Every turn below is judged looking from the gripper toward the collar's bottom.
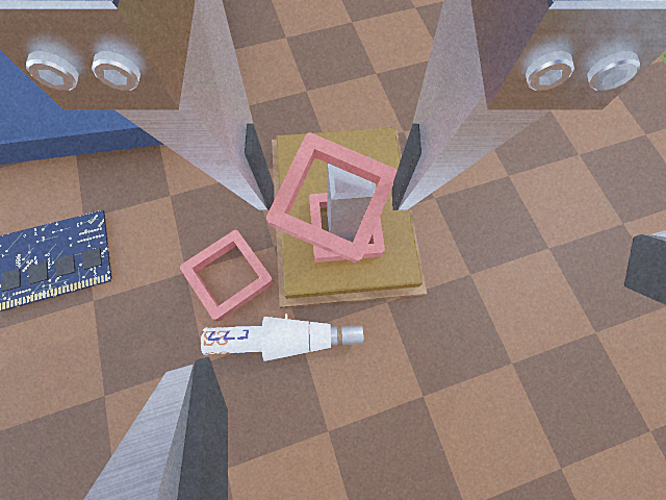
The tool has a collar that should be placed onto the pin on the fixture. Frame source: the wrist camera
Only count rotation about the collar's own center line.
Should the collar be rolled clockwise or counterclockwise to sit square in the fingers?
counterclockwise
